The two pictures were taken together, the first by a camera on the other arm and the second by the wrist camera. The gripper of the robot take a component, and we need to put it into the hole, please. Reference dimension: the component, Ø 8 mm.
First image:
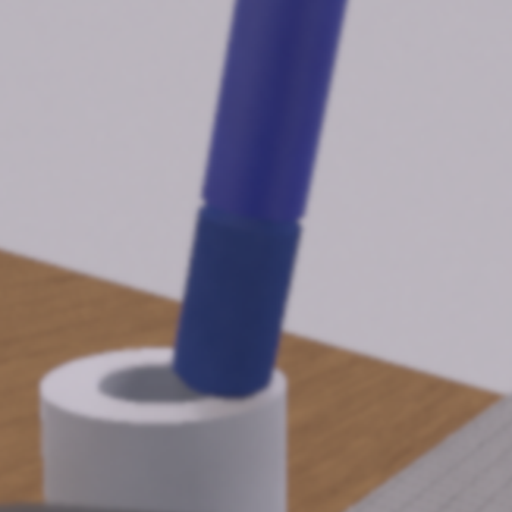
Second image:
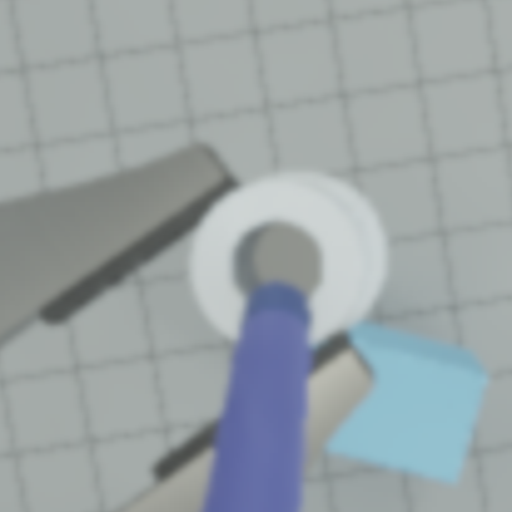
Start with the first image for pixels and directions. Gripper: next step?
Tilt the component's back end 10° to the left and 4° away from the viewer, pivoting on its leading end. Move the component 4 mm to the left and 3 mm away from the viewer. Then guide it straight in.
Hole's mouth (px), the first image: (164, 381)
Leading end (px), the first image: (219, 384)
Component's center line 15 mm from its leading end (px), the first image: (254, 198)
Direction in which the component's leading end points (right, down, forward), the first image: [-0.18, 0.94, 0.31]
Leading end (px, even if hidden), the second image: (277, 313)
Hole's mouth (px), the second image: (276, 266)
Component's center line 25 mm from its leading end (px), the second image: (270, 371)
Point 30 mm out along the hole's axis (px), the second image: (250, 277)
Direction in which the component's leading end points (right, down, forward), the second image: [0.02, -0.18, 0.98]
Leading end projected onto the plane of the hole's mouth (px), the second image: (278, 313)
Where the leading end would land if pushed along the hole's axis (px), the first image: (219, 393)
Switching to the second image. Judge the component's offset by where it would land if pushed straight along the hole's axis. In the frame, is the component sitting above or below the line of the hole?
Below
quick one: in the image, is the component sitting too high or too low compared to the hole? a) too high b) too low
b
